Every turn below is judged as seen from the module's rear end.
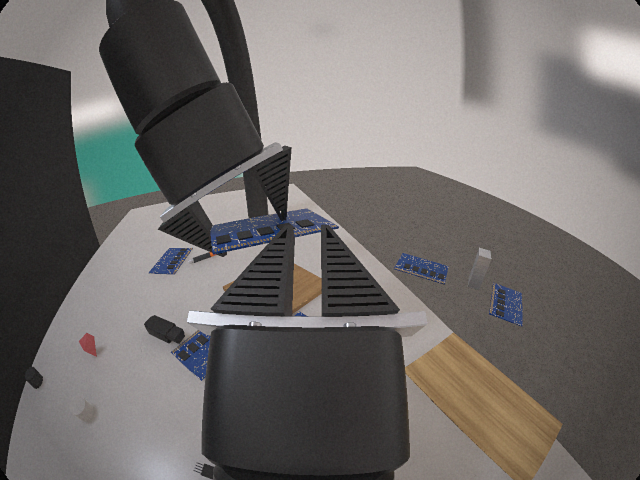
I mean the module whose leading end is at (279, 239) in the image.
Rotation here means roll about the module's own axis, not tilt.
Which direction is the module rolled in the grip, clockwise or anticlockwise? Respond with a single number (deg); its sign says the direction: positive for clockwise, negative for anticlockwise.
-24
